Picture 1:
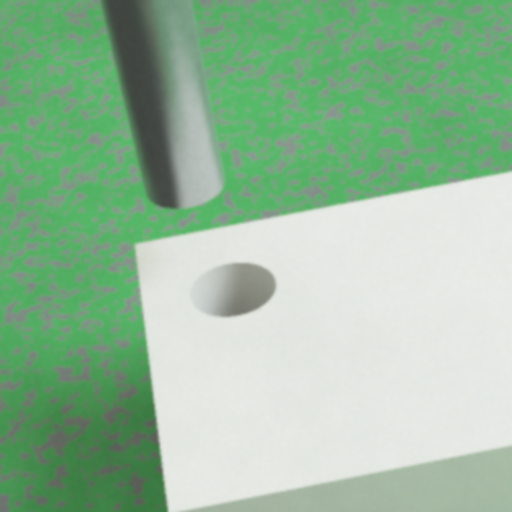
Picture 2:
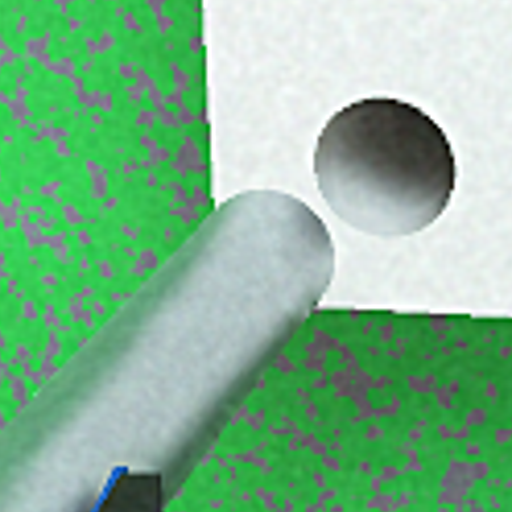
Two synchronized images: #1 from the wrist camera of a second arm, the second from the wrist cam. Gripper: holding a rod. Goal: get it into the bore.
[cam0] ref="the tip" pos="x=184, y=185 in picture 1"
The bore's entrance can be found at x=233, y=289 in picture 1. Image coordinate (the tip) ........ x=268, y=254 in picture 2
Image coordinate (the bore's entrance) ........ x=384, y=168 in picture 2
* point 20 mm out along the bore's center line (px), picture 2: x=326, y=241
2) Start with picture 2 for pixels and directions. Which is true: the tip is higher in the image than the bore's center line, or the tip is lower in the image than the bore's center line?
lower
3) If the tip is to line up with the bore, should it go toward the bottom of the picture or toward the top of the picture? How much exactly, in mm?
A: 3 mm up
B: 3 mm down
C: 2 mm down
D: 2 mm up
A
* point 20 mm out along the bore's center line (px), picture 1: x=208, y=161
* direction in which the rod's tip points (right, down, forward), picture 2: [0.12, -0.37, 0.92]
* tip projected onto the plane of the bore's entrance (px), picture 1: x=202, y=266
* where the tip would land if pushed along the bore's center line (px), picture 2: x=309, y=206
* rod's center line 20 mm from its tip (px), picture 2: x=193, y=342
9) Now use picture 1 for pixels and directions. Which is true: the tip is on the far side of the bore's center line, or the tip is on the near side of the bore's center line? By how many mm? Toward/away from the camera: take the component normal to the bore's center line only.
6 mm to the far side
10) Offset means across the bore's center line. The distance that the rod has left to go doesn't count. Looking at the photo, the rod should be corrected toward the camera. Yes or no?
Yes
